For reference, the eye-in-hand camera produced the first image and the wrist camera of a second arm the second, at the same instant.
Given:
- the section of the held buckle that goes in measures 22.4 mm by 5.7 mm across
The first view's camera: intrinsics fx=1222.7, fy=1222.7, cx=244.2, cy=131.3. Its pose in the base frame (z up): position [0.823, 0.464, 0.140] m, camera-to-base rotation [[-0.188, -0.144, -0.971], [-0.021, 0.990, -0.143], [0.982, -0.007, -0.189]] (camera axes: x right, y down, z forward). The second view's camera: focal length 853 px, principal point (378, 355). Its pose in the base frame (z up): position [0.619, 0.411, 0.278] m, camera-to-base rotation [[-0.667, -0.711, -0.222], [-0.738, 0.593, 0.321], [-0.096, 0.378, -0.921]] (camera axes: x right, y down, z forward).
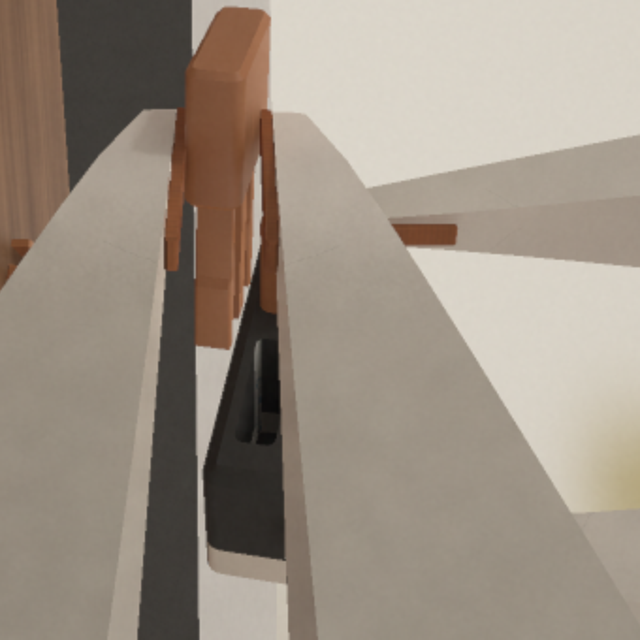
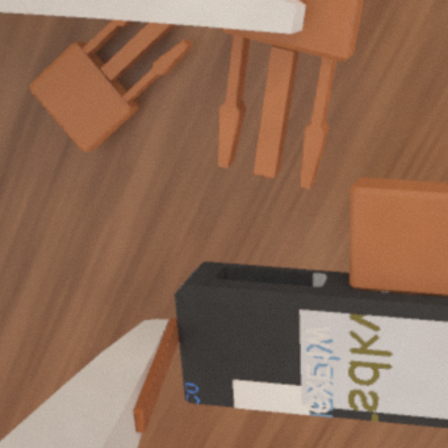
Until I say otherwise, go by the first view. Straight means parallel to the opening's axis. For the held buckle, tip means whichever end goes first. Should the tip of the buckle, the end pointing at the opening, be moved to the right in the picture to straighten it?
Yes
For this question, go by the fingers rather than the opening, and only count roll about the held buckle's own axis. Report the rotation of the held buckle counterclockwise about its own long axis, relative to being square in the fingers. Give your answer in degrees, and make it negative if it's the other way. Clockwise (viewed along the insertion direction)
-10.2
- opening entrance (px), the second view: (271, 276)
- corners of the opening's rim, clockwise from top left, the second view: (223, 266), (328, 274), (322, 287), (214, 278)
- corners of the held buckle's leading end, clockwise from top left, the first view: (218, 275), (251, 279), (229, 350), (194, 345)
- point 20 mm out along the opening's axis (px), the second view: (268, 187)
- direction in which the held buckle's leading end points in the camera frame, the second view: [-0.21, 0.84, 0.50]
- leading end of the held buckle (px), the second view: (266, 173)
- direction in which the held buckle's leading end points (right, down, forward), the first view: [-0.03, 0.89, 0.46]
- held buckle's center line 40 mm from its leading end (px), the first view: (229, 94)
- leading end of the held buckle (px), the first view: (224, 311)
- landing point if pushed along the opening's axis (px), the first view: (226, 393)
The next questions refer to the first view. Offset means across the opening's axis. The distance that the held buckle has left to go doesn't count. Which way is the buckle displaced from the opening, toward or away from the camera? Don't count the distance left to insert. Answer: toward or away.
toward
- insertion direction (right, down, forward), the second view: [-0.02, 0.88, 0.48]
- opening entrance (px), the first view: (265, 389)
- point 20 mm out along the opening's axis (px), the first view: (265, 310)
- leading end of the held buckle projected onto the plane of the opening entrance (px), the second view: (270, 264)
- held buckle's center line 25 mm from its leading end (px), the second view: (284, 54)
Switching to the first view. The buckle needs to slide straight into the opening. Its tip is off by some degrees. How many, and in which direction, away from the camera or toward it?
10.5 degrees, toward the camera.
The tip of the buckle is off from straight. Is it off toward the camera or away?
toward
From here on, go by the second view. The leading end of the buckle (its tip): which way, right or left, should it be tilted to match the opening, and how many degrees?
Right, 10.3°
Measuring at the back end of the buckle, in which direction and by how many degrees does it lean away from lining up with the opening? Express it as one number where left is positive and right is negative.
-10.3°
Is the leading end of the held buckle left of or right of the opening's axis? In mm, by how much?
0 mm
